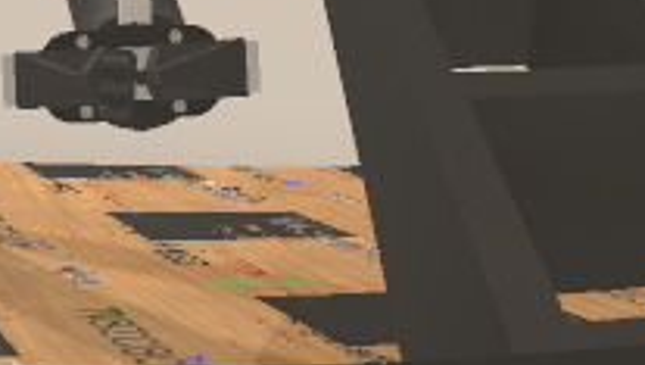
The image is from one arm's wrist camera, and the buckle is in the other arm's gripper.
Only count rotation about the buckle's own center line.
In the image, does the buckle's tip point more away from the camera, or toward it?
toward
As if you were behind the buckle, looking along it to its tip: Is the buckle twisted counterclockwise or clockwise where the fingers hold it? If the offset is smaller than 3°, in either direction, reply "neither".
counterclockwise
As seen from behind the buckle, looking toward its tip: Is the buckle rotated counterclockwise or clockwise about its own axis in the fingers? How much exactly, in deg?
counterclockwise, 6°
